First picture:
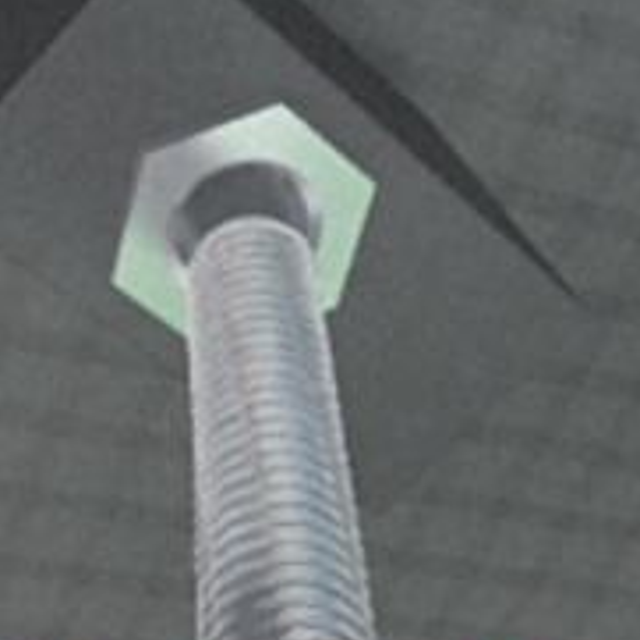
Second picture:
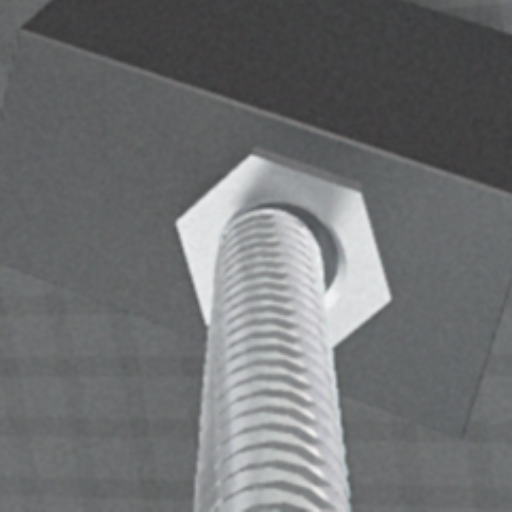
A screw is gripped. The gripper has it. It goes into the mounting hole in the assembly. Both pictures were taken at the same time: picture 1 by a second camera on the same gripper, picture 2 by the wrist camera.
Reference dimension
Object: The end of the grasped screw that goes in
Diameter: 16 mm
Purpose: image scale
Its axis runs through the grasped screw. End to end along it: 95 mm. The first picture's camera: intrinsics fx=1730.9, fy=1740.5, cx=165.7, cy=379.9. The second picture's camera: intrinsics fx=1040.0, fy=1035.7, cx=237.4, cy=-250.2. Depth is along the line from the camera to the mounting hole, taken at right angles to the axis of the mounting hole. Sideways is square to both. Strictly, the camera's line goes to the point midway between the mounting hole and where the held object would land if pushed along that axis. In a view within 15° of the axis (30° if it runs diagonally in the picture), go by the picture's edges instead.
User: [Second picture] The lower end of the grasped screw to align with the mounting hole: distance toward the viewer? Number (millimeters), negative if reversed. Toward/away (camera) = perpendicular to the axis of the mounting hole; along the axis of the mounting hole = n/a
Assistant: -2.2
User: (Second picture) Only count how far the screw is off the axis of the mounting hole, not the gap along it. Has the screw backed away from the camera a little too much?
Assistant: No
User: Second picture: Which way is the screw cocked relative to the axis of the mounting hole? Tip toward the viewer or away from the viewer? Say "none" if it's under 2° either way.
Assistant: Away
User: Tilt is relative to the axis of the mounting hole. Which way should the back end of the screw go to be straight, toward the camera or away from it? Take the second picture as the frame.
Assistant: Away from the camera, by 8.9°.
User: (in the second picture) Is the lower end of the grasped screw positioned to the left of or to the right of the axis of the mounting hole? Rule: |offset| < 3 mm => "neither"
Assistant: neither
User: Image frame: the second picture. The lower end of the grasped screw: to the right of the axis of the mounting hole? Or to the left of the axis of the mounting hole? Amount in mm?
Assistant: Left, 2.1 mm
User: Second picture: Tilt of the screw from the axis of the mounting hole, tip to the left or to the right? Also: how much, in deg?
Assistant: Left, 9.0°
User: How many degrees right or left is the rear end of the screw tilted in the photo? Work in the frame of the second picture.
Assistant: 9.0° right.
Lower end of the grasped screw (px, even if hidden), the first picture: (251, 271)
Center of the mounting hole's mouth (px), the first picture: (244, 233)
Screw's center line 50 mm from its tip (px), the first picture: (275, 526)
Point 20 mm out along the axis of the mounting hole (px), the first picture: (290, 316)
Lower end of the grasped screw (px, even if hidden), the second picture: (267, 258)
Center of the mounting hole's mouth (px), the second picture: (281, 260)
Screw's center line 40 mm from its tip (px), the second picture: (270, 437)
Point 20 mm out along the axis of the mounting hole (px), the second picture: (256, 346)
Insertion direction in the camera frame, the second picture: [0.21, -0.11, 0.97]
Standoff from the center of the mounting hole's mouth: 4.2 mm
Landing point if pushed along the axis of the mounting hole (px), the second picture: (272, 242)
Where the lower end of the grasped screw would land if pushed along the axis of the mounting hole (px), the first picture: (243, 255)
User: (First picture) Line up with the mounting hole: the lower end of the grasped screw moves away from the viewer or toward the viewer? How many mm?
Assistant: Toward, 2.6 mm
